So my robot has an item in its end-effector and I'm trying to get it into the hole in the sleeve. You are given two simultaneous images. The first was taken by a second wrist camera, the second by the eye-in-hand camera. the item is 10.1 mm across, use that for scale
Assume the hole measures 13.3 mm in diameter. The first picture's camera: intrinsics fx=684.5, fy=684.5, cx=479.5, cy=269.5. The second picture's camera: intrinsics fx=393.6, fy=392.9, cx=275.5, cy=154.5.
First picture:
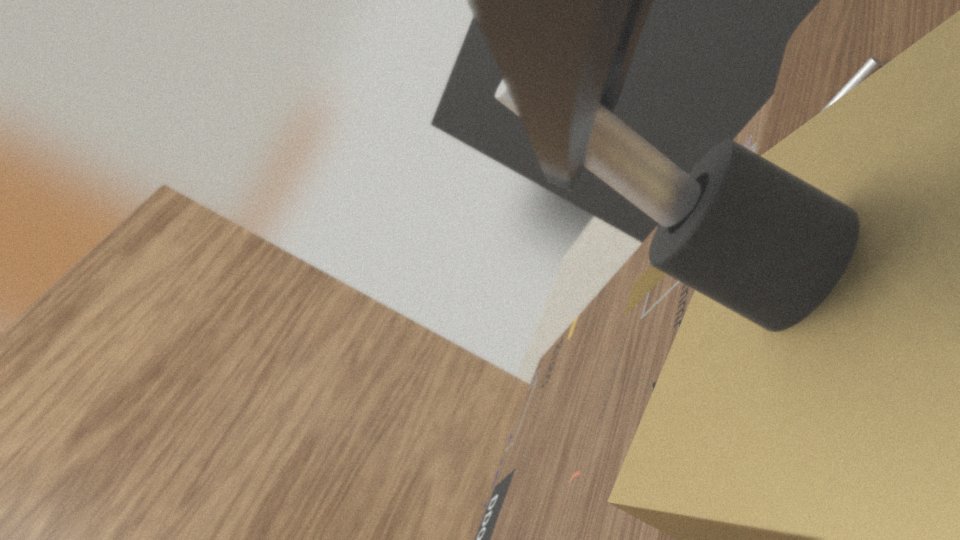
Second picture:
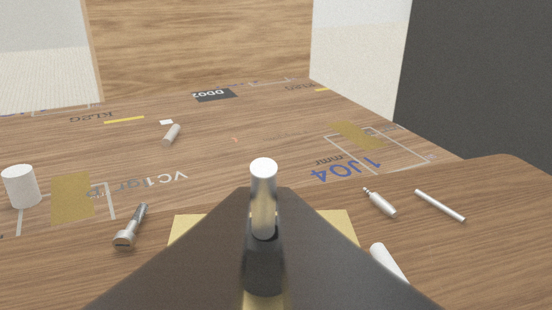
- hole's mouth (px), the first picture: x=688, y=202
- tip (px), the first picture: x=679, y=204
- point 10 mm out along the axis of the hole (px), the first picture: x=642, y=176
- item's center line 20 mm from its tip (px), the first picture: x=599, y=141
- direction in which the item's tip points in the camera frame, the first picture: [0.79, 0.53, 0.30]
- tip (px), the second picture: x=263, y=230
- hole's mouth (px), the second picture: x=266, y=232
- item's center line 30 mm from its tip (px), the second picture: x=263, y=184
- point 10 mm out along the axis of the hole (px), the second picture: x=266, y=213
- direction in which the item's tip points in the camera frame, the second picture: [-0.03, 0.72, 0.69]
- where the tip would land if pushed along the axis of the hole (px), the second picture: x=263, y=232
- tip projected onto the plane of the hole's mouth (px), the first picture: x=686, y=208
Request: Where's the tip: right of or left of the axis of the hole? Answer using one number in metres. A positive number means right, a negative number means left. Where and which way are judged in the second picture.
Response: -0.0014
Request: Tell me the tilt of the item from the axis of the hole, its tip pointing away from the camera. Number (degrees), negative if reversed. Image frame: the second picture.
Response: 16.0
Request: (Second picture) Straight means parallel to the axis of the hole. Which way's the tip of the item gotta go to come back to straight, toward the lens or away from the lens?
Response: Toward
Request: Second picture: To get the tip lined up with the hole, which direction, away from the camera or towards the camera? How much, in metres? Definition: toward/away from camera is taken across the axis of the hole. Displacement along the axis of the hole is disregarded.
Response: away, 0.0005 m
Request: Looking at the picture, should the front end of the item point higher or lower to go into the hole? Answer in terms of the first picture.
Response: higher
